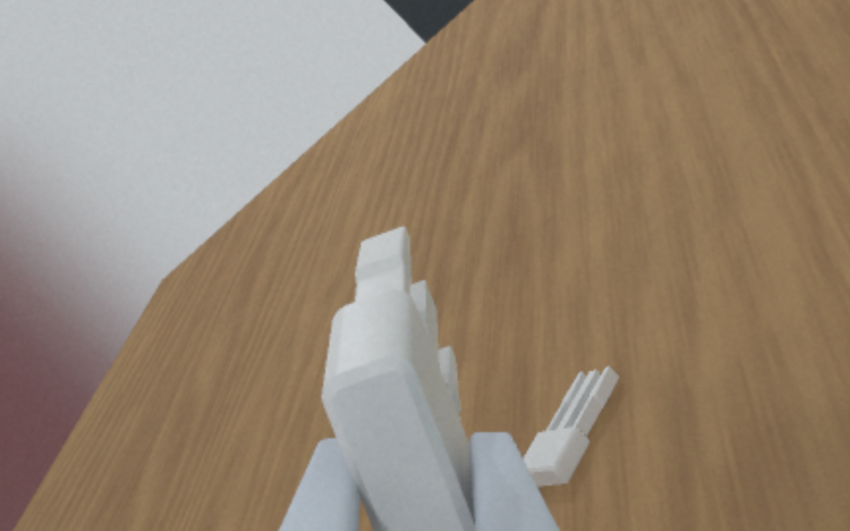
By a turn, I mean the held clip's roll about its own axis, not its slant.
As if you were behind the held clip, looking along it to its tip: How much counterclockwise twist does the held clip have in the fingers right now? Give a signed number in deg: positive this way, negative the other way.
19

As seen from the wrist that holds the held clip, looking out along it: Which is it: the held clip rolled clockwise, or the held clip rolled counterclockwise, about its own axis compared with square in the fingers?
counterclockwise

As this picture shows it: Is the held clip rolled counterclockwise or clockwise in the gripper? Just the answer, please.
counterclockwise
